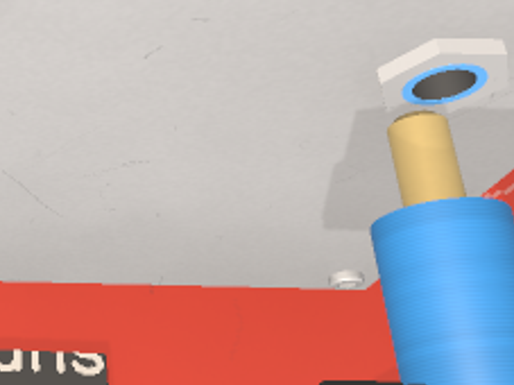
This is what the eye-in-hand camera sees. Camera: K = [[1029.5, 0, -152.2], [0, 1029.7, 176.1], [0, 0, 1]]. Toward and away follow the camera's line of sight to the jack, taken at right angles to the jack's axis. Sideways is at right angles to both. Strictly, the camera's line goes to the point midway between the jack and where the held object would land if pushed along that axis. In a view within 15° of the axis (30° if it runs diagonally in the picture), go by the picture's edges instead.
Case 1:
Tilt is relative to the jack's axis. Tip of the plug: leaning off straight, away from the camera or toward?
Toward
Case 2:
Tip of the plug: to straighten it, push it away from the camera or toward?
Away
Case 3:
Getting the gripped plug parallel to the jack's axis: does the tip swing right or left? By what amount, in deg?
Left, 1.3 deg
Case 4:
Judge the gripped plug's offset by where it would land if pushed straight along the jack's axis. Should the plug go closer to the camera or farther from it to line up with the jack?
Closer
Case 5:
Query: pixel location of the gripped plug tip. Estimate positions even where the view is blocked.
(415, 119)
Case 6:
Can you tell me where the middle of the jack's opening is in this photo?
(444, 84)
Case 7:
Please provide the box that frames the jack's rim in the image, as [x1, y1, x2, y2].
[412, 69, 476, 99]
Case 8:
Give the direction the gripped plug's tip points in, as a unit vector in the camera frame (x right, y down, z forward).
[0.01, -0.92, 0.40]
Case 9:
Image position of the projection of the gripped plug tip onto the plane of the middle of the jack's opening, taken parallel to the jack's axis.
(410, 101)
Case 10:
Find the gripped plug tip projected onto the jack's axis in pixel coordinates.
(449, 102)
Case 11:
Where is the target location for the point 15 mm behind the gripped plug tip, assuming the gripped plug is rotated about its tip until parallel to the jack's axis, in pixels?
(451, 256)
